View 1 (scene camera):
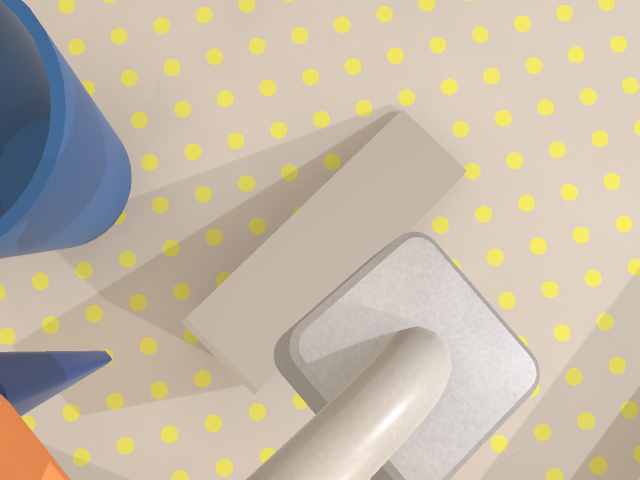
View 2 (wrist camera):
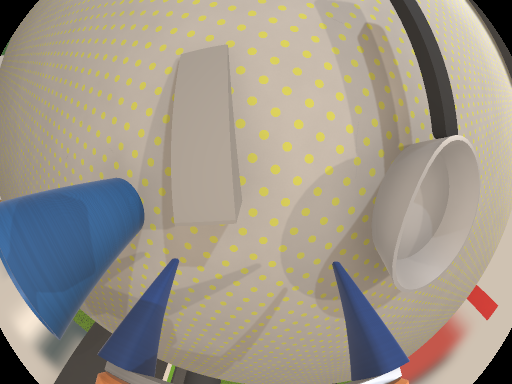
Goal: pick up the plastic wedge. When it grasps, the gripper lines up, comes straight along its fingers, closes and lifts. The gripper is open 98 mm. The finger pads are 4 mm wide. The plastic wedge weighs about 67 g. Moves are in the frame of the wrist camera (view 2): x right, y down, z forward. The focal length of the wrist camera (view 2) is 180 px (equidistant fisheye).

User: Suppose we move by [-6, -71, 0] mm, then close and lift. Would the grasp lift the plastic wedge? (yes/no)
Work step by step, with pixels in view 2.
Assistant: Open fingertips: [168, 148] and [325, 149]
Their height above the table: 11 mm
Way in: clear.
The fingers overlap it by 17 mm from their tips.
Width at the pads: 34 mm
Once gripped, the pads press on it about 5° from head-on.
Weight: about 67 g
Center of mass: [205, 145]
The pads can hold that.
Answer: yes

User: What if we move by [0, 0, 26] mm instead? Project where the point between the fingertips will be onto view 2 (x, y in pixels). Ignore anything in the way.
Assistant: [255, 252]

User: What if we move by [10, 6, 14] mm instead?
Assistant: [270, 265]
